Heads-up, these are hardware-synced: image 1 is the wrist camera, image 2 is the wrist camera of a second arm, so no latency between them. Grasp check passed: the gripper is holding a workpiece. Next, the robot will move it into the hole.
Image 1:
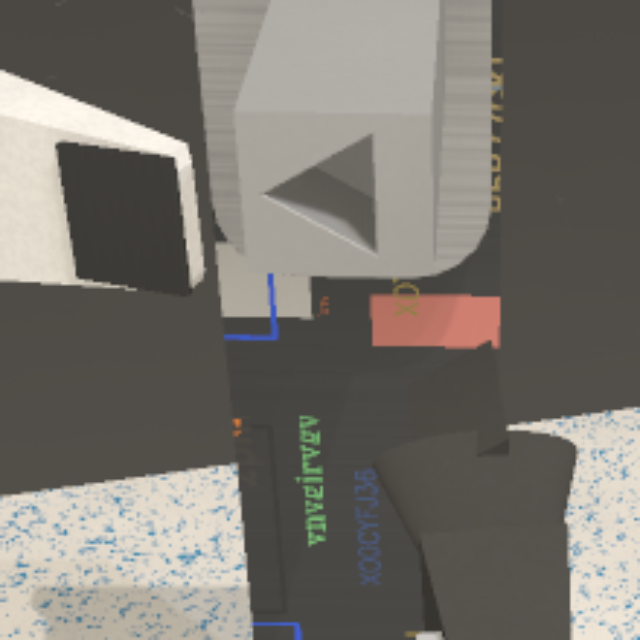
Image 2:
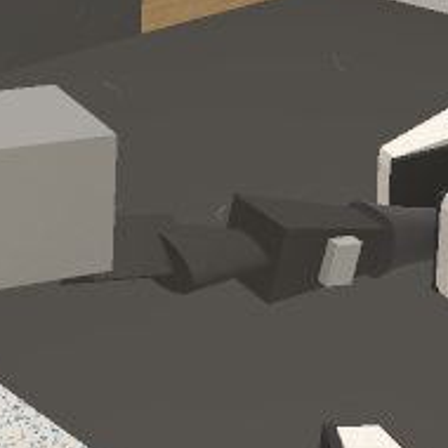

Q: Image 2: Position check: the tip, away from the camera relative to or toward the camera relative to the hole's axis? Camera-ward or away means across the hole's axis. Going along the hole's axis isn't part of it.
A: Away

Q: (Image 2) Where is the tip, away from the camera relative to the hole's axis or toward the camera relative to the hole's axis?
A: Away

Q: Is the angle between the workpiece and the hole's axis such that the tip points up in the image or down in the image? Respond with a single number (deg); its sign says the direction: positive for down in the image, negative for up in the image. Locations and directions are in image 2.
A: -4

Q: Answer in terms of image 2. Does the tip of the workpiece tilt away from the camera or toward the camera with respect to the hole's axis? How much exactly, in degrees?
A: Toward, 9 degrees

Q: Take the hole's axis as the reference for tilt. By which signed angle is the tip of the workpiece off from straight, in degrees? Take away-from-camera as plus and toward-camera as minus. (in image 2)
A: -9°
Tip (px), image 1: x=463, y=379
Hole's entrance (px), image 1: x=337, y=195
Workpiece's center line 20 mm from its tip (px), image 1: x=486, y=526
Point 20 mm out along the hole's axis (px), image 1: x=318, y=299
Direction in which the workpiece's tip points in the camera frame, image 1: [-0.14, -0.68, 0.72]
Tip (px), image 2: x=74, y=261
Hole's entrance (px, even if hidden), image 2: x=82, y=174
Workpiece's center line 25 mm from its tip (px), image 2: x=243, y=248
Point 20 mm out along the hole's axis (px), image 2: x=249, y=152
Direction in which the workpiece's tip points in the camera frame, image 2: [-0.87, 0.07, -0.49]
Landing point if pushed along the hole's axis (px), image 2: x=43, y=266
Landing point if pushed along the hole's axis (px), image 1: x=464, y=359

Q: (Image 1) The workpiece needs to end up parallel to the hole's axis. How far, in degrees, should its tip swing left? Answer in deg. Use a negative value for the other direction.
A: -7
